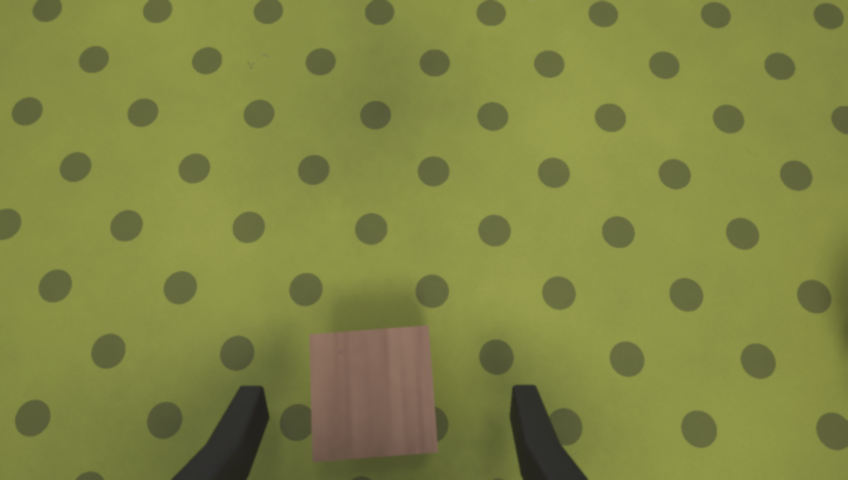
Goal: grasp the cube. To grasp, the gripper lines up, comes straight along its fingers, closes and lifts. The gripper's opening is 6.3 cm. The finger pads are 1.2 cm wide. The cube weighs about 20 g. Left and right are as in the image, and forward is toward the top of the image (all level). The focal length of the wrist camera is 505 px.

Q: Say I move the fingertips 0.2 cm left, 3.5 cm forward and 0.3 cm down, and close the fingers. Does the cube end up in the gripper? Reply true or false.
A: false
